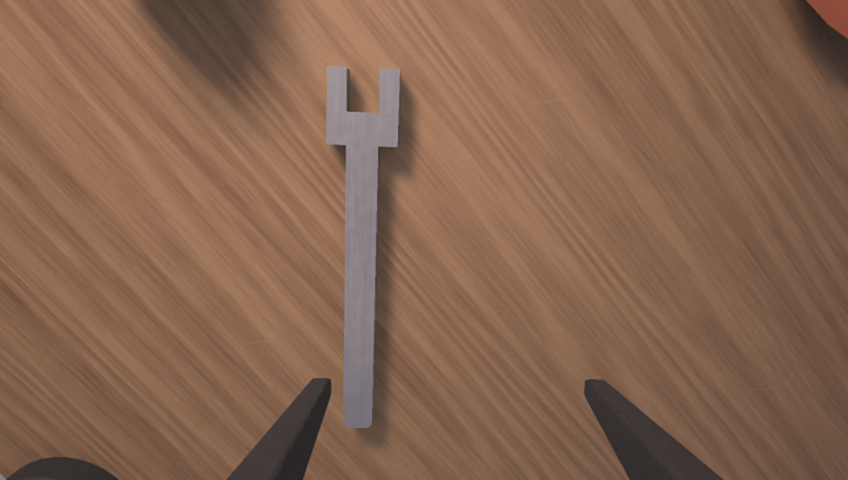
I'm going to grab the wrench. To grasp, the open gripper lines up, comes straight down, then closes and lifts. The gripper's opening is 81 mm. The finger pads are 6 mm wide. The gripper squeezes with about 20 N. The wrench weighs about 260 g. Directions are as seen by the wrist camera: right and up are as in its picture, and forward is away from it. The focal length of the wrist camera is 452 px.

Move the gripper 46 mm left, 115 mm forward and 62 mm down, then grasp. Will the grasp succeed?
No.
